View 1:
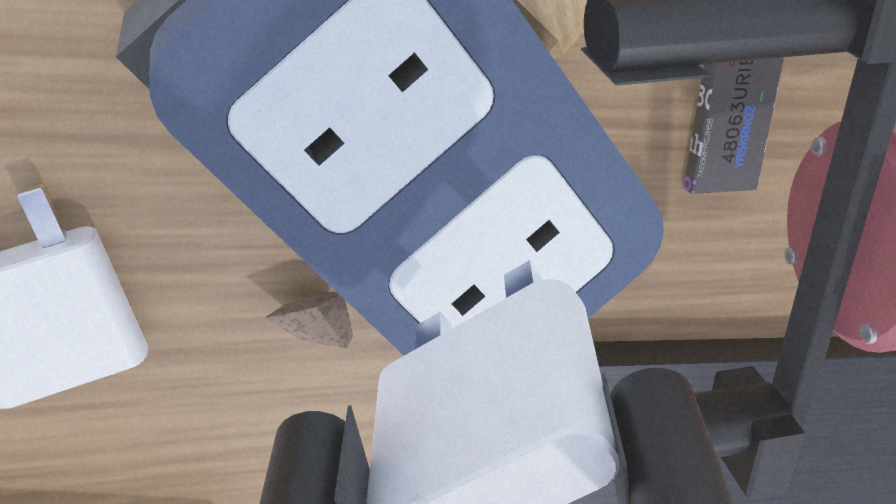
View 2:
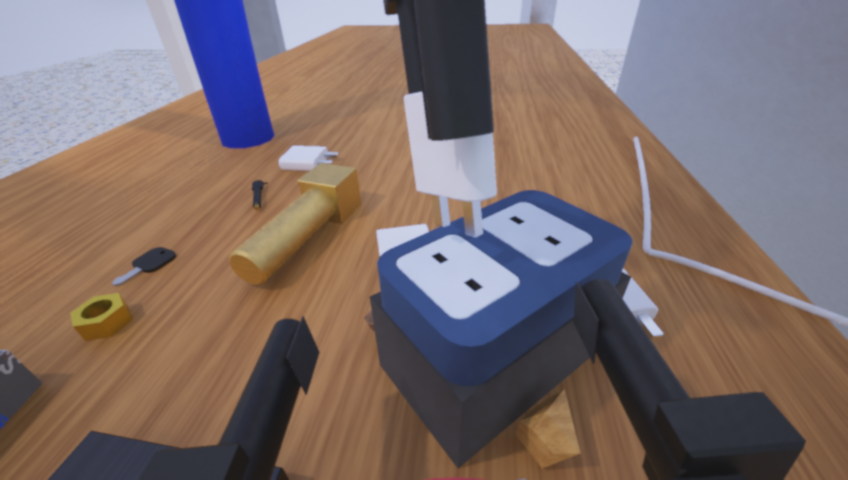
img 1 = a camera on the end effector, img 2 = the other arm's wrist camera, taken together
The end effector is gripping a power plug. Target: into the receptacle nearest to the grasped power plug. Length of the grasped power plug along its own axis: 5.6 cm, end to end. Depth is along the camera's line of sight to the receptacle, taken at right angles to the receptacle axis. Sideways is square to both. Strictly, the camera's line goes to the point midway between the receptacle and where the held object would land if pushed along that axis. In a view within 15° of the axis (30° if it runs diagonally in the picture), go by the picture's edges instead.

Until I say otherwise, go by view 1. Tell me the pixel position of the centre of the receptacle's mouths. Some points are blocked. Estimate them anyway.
(505, 268)

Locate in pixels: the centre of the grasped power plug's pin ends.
(477, 298)

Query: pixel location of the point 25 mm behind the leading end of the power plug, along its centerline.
(480, 376)

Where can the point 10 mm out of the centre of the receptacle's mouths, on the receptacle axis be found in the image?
(521, 287)

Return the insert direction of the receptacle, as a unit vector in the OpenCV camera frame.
[-0.29, -0.40, 0.87]

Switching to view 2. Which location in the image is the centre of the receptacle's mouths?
(455, 270)

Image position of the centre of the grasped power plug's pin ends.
(457, 229)

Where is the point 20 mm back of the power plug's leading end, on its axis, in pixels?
(452, 183)

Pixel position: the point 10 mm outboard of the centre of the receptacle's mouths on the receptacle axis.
(456, 252)

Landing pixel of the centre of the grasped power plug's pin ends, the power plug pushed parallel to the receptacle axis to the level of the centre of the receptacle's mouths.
(456, 254)

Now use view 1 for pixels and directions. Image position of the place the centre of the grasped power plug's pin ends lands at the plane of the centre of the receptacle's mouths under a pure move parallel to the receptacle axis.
(457, 271)

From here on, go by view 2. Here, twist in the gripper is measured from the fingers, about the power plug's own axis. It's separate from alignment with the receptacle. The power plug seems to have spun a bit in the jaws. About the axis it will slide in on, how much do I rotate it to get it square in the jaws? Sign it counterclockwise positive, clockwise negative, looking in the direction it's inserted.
-26°

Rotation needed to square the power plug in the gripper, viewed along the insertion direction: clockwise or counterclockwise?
Clockwise

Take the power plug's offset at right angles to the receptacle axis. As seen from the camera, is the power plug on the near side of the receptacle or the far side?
far

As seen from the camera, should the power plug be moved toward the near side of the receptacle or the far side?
near

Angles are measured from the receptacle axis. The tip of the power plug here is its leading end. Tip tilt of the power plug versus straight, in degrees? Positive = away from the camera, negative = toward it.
-16°

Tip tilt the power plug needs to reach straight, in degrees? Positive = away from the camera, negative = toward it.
+16°

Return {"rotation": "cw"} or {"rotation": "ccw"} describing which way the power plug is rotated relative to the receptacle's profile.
{"rotation": "cw"}

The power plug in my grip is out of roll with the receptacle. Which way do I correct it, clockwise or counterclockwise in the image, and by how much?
Counterclockwise, by 2°.

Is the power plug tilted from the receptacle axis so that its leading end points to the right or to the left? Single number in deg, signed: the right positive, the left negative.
+8

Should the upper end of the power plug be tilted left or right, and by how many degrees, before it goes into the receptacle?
Right, 8 degrees
